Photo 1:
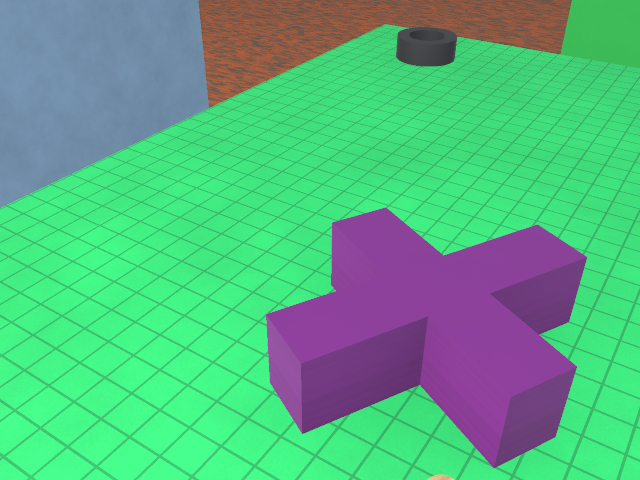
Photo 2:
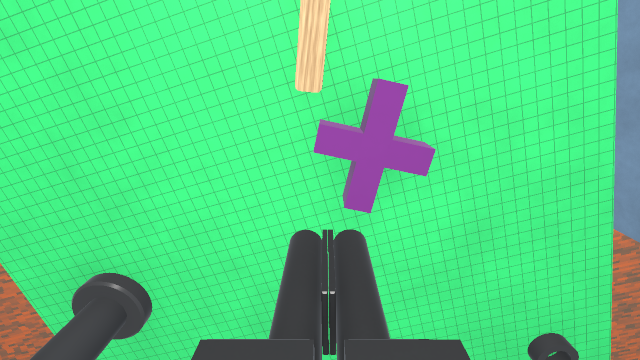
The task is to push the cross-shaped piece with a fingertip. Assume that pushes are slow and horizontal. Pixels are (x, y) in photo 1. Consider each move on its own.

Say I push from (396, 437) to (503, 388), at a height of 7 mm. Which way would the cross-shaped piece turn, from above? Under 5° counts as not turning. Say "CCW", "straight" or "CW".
CCW

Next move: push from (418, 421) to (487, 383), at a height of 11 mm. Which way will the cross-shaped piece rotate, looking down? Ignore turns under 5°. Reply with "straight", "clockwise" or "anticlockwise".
anticlockwise

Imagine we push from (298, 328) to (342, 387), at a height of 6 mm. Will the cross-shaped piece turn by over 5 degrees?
Yes

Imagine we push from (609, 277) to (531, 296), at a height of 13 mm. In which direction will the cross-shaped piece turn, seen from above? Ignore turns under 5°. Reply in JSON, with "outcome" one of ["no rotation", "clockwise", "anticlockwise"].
{"outcome": "no rotation"}
